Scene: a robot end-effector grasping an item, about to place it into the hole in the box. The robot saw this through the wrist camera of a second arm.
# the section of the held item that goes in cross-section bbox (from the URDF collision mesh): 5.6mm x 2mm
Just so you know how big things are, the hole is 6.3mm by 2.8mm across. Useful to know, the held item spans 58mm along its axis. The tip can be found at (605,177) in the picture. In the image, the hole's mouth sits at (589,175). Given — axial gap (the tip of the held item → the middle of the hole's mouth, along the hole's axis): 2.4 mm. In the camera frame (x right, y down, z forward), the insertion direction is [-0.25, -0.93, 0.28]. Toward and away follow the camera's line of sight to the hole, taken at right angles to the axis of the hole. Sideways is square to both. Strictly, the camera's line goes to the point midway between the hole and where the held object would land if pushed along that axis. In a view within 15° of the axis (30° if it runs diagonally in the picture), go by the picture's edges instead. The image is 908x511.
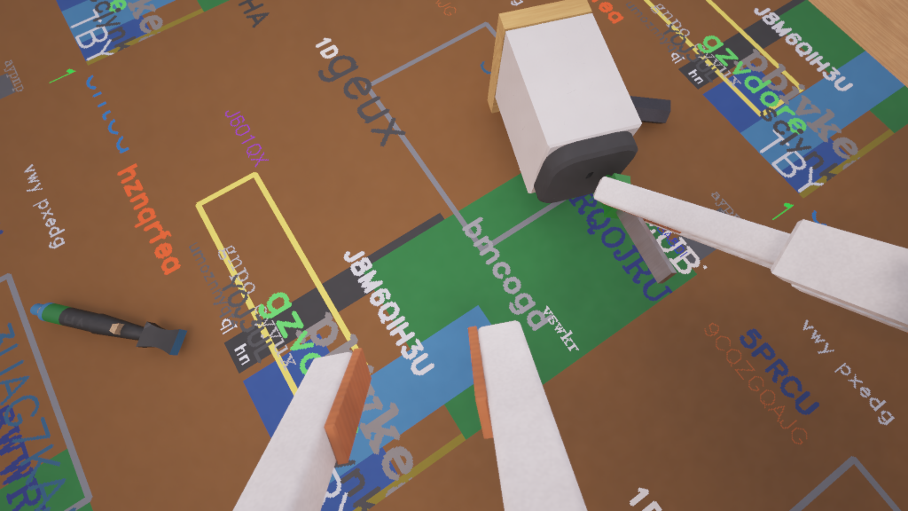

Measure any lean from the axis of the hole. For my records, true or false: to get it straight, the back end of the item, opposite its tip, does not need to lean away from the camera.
False

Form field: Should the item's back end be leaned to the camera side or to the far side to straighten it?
The back end should be leaned 16° to the far side.

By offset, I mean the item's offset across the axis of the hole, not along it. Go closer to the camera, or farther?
Closer.

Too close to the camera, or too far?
Too far.

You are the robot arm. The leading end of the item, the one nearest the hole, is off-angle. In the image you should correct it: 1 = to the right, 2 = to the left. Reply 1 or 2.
1

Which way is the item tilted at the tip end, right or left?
Left

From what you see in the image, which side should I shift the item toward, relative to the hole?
The left

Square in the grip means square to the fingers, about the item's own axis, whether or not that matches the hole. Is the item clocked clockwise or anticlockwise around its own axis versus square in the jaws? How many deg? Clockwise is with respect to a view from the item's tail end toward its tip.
Hard to tell from this view: somewhere between 12 deg clockwise and 25 deg anticlockwise. I'd look again from closer, or from another side.

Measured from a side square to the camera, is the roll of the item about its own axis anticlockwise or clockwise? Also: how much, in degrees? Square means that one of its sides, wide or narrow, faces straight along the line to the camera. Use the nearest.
Unclear from this view: probably between 10 deg anticlockwise and 48 deg anticlockwise. I'd look again from closer, or from another side.

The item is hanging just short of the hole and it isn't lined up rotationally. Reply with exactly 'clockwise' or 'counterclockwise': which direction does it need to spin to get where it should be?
counterclockwise
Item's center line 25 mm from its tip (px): (629,216)
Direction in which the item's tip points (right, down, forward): [-0.23, -0.80, 0.55]
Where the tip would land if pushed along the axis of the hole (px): (603,173)
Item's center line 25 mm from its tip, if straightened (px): (624,224)
